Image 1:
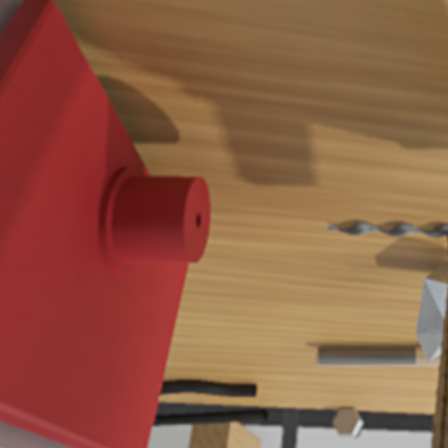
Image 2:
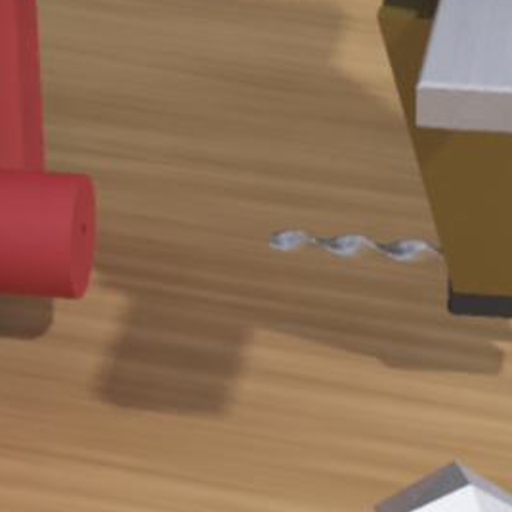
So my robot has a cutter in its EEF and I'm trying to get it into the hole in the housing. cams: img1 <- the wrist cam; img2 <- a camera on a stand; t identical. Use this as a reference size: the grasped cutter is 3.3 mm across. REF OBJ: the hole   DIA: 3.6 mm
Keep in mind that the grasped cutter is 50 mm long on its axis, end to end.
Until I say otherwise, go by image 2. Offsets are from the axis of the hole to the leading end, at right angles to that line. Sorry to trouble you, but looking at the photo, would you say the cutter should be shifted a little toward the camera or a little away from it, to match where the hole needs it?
away
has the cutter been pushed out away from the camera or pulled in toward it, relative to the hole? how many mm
pulled in toward the camera, 0.8 mm
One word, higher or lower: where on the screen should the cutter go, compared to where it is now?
lower
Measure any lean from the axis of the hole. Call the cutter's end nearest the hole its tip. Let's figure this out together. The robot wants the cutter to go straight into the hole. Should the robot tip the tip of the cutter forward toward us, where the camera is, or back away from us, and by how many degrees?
Forward toward us, 2 degrees.
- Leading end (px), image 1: [327, 226]
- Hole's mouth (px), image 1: [198, 219]
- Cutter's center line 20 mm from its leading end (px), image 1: [427, 229]
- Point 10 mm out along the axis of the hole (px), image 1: [248, 219]
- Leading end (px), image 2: [272, 239]
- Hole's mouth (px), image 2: [83, 236]
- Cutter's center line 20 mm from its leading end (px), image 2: [415, 251]
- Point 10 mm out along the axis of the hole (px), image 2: [155, 241]
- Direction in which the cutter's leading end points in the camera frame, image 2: [-1.00, -0.08, 0.04]
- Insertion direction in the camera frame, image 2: [-1.00, -0.07, 0.00]
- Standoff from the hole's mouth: 26.2 mm
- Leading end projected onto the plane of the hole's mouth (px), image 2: [82, 227]
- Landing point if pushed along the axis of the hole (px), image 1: [197, 225]
